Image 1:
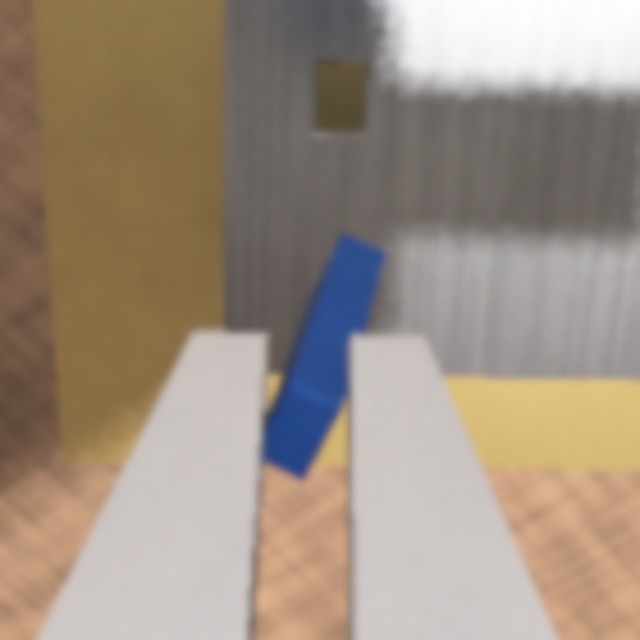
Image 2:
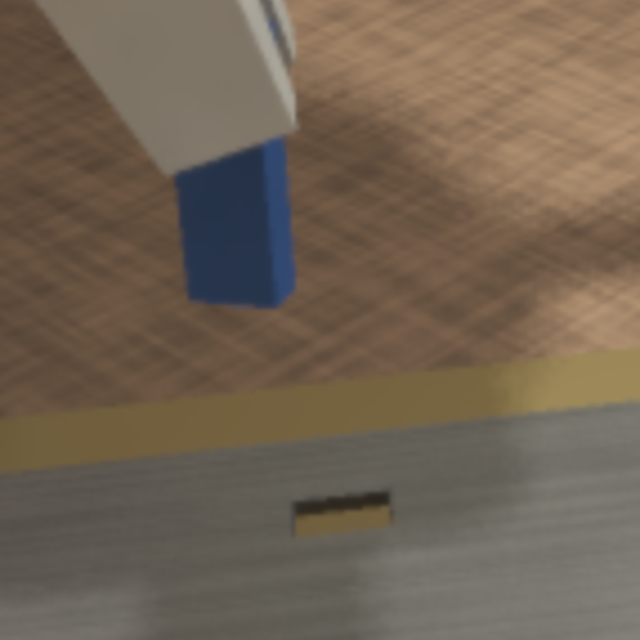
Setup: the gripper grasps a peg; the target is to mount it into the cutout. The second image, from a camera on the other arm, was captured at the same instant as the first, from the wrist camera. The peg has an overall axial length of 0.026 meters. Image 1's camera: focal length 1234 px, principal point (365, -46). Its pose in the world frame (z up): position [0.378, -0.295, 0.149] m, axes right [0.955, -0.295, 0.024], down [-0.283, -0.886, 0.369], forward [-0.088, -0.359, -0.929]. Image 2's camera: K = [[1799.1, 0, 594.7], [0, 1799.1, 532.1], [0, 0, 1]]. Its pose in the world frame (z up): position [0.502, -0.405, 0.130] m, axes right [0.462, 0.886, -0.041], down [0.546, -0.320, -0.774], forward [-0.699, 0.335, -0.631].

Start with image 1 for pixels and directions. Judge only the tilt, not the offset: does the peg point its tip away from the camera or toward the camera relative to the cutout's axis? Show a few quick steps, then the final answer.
Tip at (348, 273)
20 mm back along its center line: (309, 393)
If it were straight, that would be at (350, 409)
The difference has a component of 13.8 px toward the camera
At about 8.85 px/mm, that's 13.8 / 8.85 = 1.6 mm
Its back end leans asin(1.6 / 20) = 5° that way, so its tip points away from the camera
Final answer: away
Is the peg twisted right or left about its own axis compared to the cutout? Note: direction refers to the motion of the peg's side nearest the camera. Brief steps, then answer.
Across its tip, its midline runs from (326, 263) to (369, 284)
Matched to the cutout, that would run from (324, 270) to (371, 276)
So it's rolled about 21° right
Final answer: right
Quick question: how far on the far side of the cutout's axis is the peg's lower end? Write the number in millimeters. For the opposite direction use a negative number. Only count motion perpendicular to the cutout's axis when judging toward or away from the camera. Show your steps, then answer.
Image 1: tip at (348, 273), cutout at (340, 99)
Image 2: tip at (242, 297), cutout at (341, 511)
Let g be the gap along the axis, d the offset away from image 1's camera, and s the offset to the right in image 1
s ≈ 0.6 mm
In image 1 it looks 18.2 mm out along the axis: 0.47 g + 0.88 d = 18.2
In image 2 it looks 21.6 mm out along the axis: 0.79 g + 0.01 d - 0.61 s = 21.6
Solving: g = 27.7 mm, d = 5.9 mm
Final answer: 5.9
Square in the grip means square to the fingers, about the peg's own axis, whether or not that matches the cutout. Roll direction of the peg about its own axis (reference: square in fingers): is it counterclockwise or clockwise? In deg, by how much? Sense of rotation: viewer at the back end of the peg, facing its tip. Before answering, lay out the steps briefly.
Across its tip, its midline runs from (326, 263) to (369, 284)
Square in the fingers, that would run from (324, 271) to (371, 276)
So it's rolled about 21° clockwise
Final answer: clockwise, 21°
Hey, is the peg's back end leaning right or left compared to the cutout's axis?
left
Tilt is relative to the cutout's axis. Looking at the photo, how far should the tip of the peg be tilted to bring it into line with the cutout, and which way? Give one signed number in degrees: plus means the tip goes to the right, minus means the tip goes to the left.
-10°
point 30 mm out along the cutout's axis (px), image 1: (342, 240)
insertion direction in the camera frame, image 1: [-0.02, -0.37, 0.93]
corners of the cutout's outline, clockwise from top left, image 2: (292, 499), (387, 488), (390, 524), (293, 536)
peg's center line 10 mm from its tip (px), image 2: (233, 195)
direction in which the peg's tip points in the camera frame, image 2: [0.00, 0.88, 0.47]
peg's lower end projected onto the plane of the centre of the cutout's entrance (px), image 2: (286, 523)
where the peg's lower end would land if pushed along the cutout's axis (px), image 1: (345, 140)
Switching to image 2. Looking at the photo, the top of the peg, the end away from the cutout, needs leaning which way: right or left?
left
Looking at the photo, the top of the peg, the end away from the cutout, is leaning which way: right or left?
right
